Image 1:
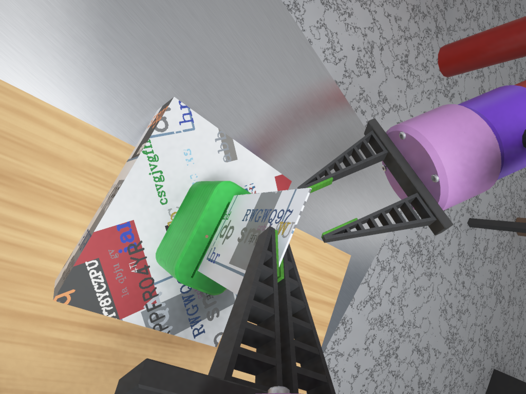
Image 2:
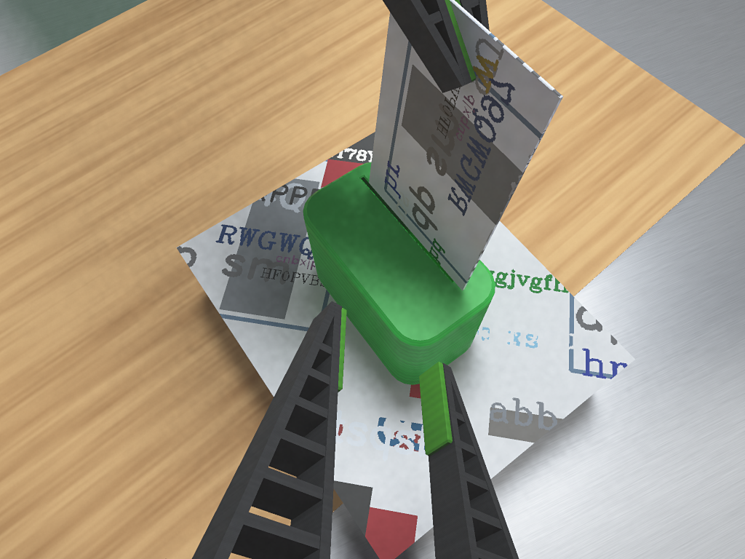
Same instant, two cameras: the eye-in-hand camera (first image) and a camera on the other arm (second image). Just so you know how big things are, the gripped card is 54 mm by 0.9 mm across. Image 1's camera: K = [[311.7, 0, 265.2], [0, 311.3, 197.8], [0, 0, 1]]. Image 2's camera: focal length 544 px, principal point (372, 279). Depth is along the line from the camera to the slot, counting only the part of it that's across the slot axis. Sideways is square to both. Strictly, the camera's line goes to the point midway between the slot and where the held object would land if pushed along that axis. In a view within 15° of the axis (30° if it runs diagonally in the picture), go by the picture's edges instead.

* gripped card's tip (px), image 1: (216, 232)
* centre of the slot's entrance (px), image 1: (211, 238)
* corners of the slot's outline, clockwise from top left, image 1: (228, 202), (229, 203), (193, 276), (192, 276)
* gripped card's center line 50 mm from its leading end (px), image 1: (249, 238)
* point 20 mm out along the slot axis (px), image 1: (224, 243)
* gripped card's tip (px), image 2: (414, 234)
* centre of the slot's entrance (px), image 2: (405, 226)
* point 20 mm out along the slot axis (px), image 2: (408, 194)
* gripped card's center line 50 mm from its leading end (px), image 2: (441, 135)
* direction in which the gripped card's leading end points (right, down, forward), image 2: [-0.08, 0.47, 0.88]
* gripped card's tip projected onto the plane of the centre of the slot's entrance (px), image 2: (414, 236)
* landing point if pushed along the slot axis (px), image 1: (215, 231)
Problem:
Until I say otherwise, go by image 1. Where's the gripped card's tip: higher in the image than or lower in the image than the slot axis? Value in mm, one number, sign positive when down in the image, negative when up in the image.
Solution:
-5.2
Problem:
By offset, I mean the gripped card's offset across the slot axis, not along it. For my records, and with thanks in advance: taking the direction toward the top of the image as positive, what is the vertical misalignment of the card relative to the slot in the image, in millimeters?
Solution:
+5.2 mm
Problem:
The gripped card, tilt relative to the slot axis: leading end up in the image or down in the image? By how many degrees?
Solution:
down, 2°
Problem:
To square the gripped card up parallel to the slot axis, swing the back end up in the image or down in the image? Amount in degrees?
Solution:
down, 2°
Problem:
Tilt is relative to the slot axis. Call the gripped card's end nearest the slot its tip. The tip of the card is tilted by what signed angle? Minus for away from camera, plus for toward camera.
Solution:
-6°
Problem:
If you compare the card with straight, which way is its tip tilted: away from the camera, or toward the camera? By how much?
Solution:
Away from the camera, 6 degrees
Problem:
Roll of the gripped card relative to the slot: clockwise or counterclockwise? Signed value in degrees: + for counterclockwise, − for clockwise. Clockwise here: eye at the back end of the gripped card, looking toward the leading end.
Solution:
0
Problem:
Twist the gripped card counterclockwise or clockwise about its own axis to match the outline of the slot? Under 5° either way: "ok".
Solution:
ok
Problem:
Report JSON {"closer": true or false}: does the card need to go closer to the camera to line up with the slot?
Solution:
{"closer": true}
